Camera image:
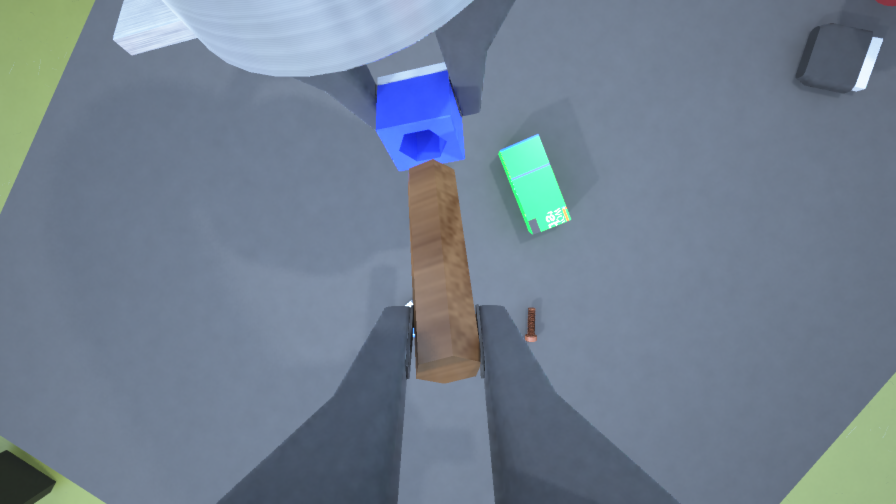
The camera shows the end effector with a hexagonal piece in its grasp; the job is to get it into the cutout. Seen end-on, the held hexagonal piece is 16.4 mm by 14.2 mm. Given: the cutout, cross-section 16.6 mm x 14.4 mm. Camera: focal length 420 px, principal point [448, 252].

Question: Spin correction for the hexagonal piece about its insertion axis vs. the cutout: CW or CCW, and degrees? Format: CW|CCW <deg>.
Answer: CW 9
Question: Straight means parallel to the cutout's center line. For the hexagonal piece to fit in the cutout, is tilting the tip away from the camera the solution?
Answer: No
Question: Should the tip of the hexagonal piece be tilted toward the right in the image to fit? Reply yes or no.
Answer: yes
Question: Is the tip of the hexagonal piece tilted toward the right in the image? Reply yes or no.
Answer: no
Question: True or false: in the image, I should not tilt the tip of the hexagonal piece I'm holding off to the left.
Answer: True
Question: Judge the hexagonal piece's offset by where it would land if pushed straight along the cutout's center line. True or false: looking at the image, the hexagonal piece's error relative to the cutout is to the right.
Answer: True
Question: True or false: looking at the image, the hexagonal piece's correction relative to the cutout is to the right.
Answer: False
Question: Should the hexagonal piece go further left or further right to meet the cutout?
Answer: left
